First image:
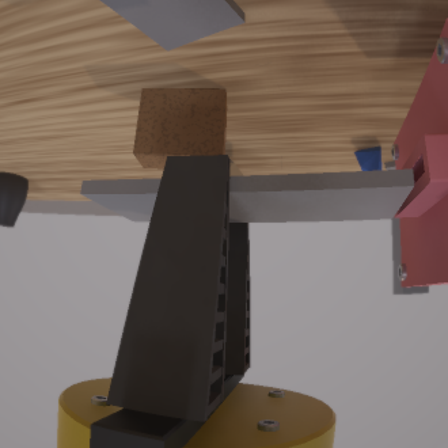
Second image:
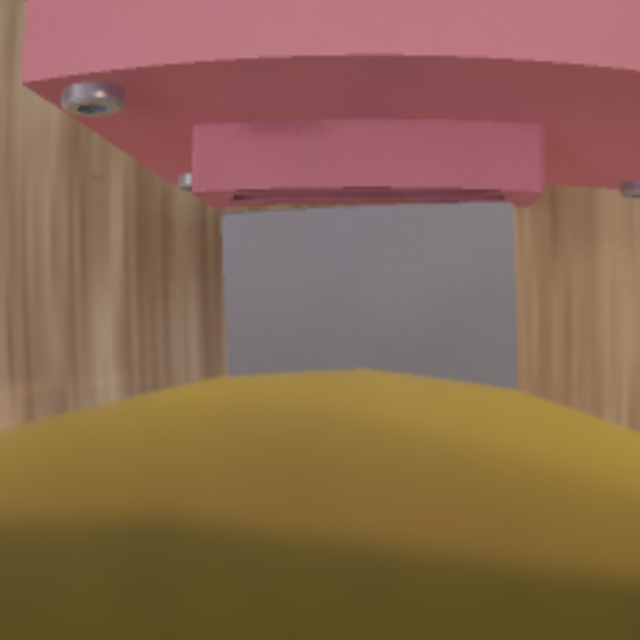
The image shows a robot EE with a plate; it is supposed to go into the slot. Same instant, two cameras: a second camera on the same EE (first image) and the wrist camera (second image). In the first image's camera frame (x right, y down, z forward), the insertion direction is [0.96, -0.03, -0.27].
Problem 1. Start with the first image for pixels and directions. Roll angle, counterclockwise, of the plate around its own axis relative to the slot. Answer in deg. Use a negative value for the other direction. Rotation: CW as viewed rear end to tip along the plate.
2

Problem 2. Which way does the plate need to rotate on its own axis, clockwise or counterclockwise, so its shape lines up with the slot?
clockwise

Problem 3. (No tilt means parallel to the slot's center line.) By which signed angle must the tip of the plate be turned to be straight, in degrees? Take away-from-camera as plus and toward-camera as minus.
+2°

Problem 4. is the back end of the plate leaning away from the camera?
yes

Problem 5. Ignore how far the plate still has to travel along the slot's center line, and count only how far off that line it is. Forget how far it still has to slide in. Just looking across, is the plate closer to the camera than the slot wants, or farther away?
closer

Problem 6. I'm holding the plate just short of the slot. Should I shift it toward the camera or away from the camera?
I should shift it away from the camera.

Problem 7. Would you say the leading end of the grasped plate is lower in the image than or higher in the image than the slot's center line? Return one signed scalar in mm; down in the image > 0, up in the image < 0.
4
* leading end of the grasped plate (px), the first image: (401, 197)
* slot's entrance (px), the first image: (407, 182)
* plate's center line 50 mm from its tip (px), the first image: (221, 202)
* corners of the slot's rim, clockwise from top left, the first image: (422, 153), (424, 171), (396, 204), (395, 190)
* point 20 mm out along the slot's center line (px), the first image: (336, 184)
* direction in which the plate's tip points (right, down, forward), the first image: [0.95, -0.04, -0.30]
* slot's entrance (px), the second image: (368, 196)
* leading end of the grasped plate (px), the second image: (366, 207)
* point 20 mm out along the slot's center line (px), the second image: (368, 361)
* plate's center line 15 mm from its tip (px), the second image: (371, 337)
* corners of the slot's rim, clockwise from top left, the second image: (227, 195), (509, 195), (504, 202), (234, 201)
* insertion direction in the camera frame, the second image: [0.00, -0.98, -0.21]
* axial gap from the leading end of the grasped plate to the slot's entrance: 2 mm
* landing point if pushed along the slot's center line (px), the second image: (366, 189)
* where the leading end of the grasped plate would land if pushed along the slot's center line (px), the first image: (409, 197)
